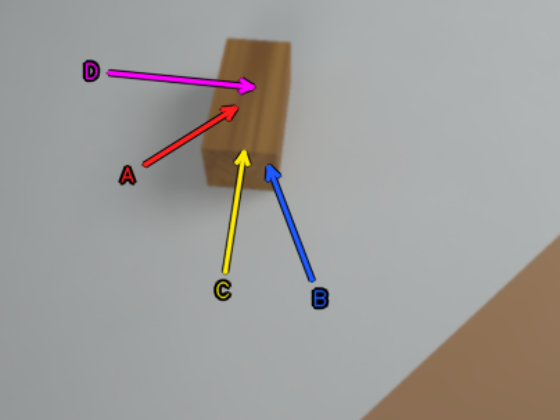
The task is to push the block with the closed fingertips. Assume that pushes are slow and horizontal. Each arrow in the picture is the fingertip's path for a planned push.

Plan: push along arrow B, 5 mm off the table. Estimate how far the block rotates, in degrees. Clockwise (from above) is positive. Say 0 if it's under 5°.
0
